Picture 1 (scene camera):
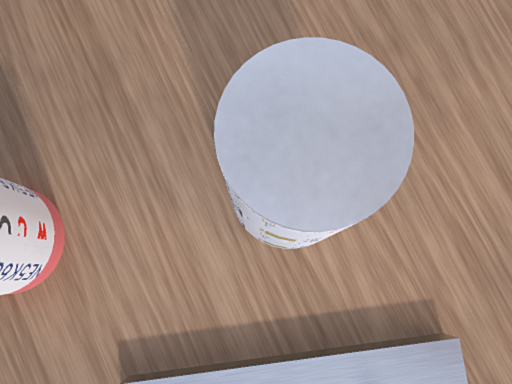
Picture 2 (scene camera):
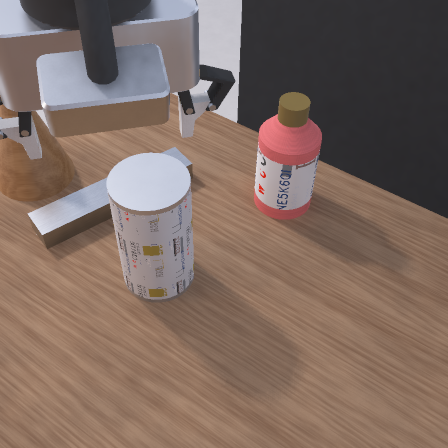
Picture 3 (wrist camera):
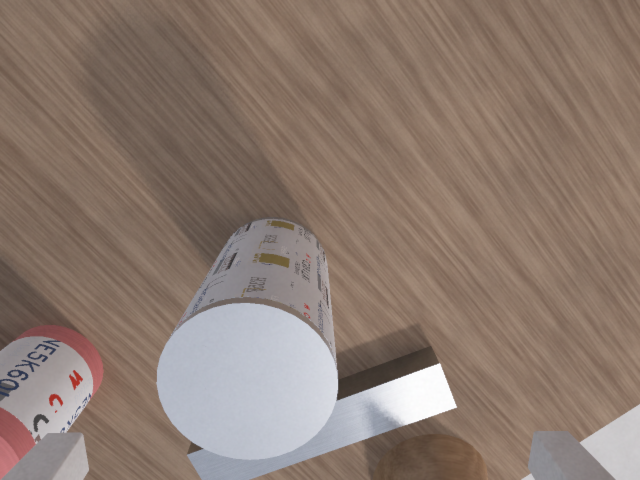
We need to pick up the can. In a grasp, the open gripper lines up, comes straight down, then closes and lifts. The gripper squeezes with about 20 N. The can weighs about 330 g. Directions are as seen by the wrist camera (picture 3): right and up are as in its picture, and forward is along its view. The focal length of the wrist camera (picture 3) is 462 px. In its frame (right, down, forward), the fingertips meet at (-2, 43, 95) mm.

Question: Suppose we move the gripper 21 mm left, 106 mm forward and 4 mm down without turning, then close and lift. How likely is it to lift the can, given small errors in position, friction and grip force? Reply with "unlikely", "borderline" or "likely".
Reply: likely

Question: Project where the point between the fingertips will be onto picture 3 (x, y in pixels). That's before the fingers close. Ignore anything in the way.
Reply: (268, 348)

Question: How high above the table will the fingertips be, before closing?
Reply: 89 mm
